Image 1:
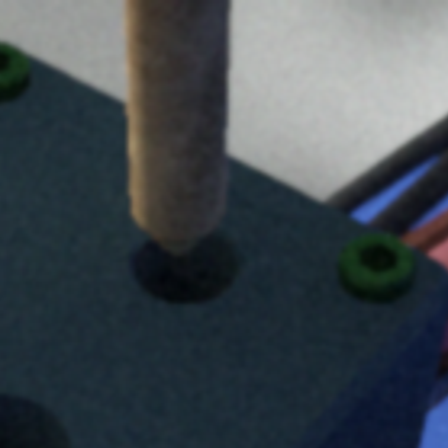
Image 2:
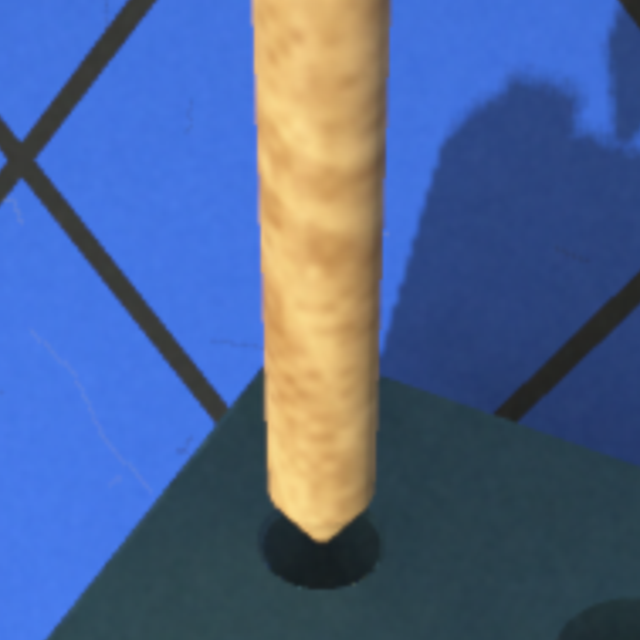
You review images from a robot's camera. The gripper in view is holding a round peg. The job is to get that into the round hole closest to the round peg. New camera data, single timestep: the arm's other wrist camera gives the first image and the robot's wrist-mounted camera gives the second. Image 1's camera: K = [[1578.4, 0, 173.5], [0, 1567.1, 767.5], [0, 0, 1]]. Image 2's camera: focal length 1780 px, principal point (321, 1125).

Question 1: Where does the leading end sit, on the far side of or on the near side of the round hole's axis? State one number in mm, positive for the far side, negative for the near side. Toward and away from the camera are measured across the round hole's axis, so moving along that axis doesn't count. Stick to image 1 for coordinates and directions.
+0.1

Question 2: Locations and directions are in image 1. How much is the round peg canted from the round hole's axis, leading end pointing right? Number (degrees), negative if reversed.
0

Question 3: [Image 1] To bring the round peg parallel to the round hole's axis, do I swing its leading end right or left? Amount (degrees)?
0°

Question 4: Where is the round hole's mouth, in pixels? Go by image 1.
(185, 261)

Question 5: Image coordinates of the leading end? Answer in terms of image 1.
(179, 249)

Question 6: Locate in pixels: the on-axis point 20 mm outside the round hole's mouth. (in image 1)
(187, 39)

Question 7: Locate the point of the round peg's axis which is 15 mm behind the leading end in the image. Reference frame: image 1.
(178, 85)

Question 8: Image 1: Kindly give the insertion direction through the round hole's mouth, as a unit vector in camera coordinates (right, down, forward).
[0.00, 0.47, 0.88]

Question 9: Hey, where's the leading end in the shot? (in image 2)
(321, 533)

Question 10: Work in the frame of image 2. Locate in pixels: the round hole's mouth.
(321, 541)

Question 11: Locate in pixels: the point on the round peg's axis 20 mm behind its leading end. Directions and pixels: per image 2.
(321, 278)

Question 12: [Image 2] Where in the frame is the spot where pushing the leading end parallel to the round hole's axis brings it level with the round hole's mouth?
(321, 547)

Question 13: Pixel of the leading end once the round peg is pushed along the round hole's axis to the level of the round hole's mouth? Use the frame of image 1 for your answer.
(179, 260)
